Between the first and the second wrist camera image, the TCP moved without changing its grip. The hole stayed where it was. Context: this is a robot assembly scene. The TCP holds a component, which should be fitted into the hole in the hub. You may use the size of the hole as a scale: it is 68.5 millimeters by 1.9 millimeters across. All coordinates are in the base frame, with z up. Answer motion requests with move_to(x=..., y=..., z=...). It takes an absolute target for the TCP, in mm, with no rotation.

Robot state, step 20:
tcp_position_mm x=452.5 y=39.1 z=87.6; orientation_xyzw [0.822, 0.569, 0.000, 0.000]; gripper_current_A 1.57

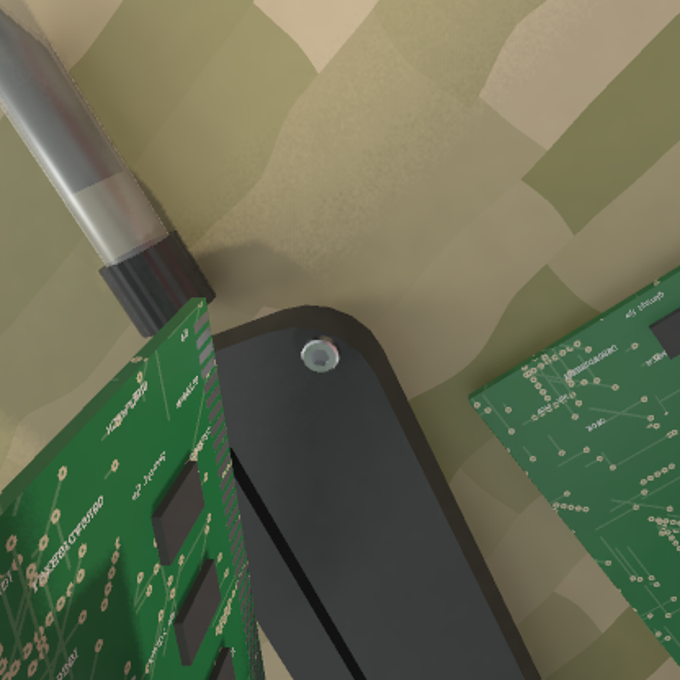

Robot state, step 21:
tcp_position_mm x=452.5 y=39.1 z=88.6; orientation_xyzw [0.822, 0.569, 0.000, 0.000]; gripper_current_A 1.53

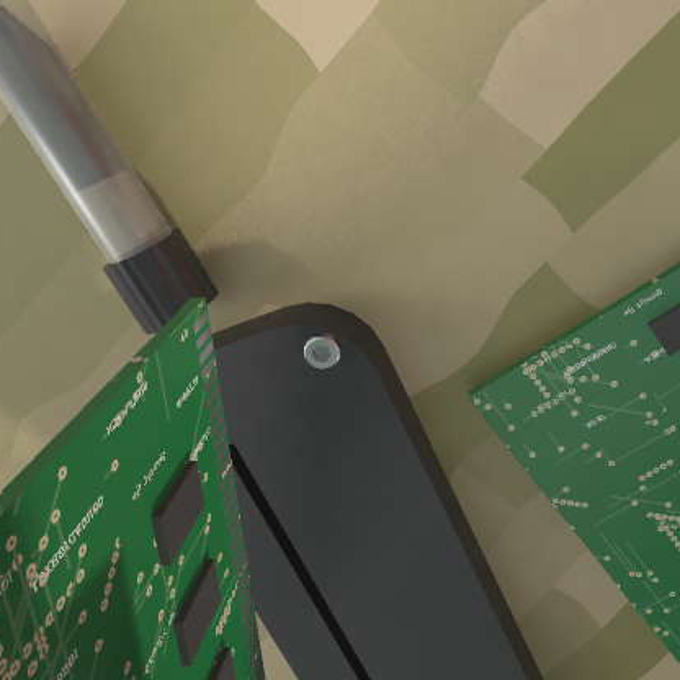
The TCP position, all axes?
x=452.5 y=39.1 z=88.6

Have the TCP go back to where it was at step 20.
move_to(x=452.5, y=39.1, z=87.6)
